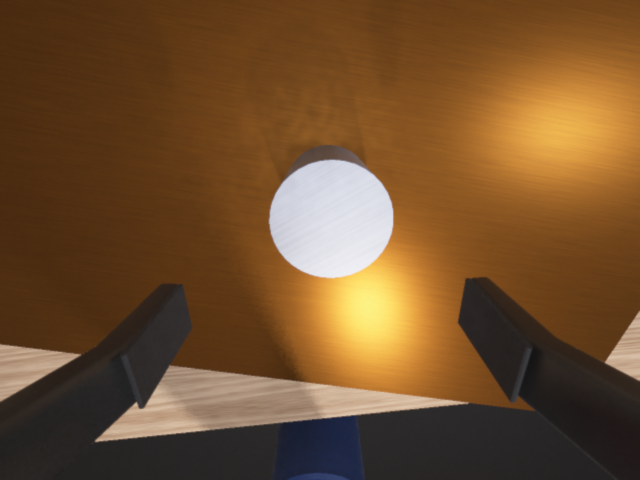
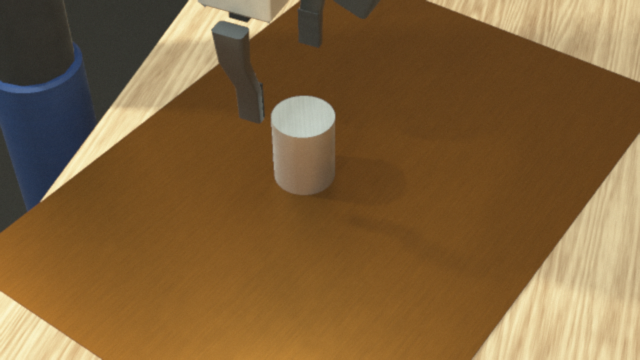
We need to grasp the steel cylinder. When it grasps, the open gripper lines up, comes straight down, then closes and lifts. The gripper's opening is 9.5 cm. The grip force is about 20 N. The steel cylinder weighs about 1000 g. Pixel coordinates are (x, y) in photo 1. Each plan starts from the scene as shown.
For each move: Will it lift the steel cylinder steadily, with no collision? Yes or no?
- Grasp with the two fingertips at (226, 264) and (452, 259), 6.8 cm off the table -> No
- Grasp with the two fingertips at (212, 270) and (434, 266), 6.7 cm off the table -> No
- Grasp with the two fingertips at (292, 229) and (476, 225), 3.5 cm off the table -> No
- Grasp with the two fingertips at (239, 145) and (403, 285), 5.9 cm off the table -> Yes
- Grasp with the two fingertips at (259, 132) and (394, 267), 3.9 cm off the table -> Yes
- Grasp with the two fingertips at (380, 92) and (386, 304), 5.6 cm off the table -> No
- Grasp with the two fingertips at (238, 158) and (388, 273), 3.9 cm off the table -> Yes
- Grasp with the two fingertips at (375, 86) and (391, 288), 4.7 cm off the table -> No
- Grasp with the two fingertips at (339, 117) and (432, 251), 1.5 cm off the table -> No
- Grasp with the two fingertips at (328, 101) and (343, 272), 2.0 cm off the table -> Yes
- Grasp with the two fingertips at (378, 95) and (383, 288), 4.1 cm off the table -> No
